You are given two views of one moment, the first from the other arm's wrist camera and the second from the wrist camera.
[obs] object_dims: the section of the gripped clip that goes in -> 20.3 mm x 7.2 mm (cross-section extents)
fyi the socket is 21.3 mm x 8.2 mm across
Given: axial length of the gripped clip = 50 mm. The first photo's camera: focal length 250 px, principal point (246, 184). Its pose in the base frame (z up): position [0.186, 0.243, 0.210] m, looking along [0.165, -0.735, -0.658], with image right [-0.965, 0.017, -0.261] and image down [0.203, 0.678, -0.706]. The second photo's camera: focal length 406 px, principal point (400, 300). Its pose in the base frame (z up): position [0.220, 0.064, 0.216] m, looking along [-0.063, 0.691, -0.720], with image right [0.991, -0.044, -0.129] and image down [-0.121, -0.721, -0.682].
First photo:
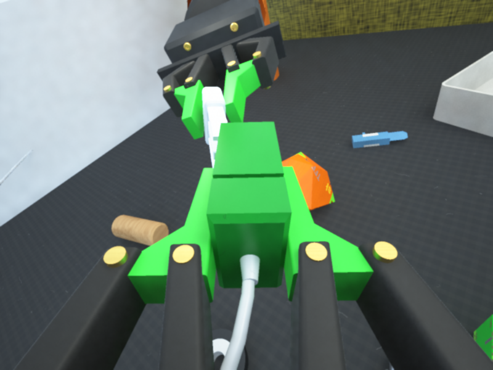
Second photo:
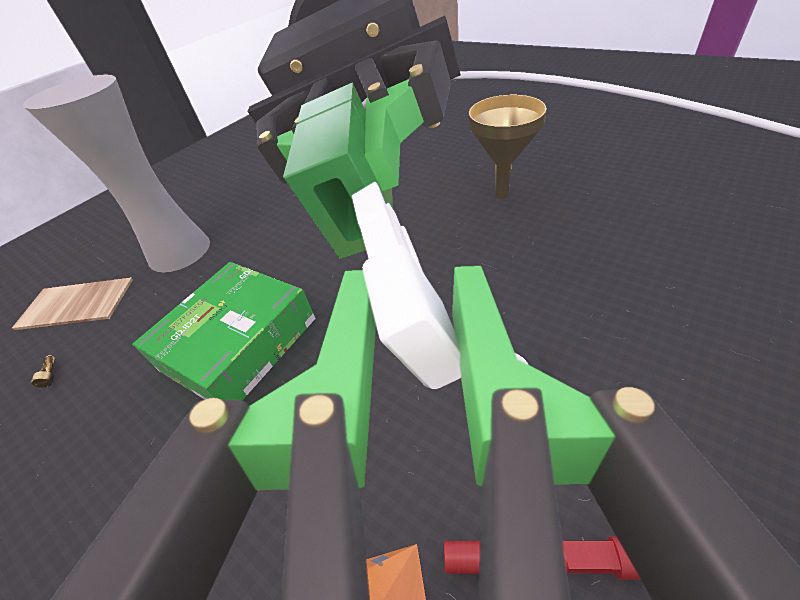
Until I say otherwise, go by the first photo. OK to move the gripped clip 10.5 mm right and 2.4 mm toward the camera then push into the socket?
Not yet. Swing the gripped clip's back end 10° right, pivoting on its tip. Turn it 5° clockwise, as seen from its back end. Then make that move, and guide it straight in.
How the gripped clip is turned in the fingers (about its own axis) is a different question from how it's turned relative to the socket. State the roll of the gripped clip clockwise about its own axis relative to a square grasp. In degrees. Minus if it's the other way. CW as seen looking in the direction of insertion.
-24
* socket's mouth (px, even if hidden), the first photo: (247, 159)
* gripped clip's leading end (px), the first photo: (222, 155)
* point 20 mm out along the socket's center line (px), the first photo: (247, 134)
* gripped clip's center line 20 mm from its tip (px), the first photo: (217, 133)
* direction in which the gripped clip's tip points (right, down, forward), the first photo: [0.19, 0.63, -0.76]
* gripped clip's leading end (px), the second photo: (380, 213)
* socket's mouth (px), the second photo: (343, 212)
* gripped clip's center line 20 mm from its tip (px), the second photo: (396, 259)
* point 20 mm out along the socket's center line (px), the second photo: (339, 260)
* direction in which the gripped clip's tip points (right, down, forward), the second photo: [-0.22, -0.69, 0.69]
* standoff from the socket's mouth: 4.8 mm
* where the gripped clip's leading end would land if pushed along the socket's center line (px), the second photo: (380, 203)
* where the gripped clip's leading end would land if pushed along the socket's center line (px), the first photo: (221, 162)
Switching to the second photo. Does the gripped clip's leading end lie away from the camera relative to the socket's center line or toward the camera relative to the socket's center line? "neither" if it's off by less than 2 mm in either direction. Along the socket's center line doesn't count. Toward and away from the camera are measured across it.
toward
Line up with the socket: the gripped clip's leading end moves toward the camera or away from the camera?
away
